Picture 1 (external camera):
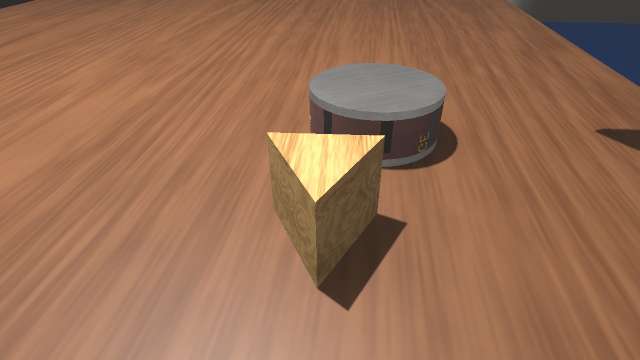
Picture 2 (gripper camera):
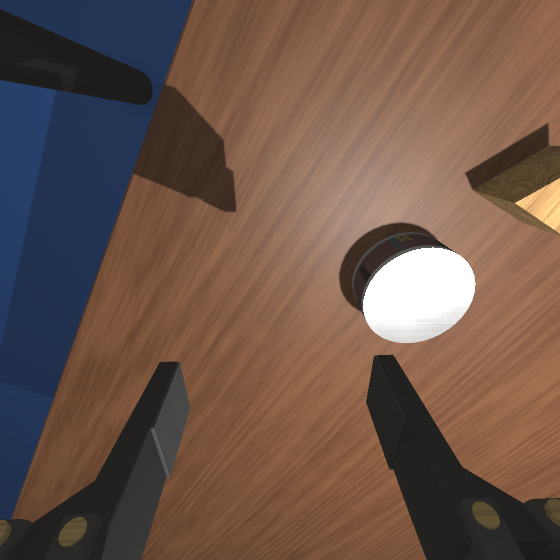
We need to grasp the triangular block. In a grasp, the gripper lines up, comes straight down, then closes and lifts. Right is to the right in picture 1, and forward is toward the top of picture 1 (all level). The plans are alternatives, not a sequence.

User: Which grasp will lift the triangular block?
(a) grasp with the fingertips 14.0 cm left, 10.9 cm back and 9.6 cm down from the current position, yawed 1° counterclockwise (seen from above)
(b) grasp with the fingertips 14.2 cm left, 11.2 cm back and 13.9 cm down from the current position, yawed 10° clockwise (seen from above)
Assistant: (b)

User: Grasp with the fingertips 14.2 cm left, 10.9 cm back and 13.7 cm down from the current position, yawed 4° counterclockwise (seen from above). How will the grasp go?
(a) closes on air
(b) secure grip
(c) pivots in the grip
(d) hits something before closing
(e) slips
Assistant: b

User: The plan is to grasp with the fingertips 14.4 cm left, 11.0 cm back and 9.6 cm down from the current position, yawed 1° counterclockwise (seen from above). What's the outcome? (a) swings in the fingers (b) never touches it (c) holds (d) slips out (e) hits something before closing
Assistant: b

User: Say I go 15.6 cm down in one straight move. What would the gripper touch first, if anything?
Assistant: The table

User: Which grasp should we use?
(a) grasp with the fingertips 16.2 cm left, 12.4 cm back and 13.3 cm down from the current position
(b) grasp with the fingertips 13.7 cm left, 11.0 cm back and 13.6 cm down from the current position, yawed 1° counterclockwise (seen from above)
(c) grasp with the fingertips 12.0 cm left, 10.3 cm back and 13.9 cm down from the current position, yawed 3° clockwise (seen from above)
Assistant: (b)

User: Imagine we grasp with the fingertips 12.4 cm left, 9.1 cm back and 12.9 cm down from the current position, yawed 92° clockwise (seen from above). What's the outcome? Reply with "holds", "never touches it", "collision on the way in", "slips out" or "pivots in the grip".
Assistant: collision on the way in

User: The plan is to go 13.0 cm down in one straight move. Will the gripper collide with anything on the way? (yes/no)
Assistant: no
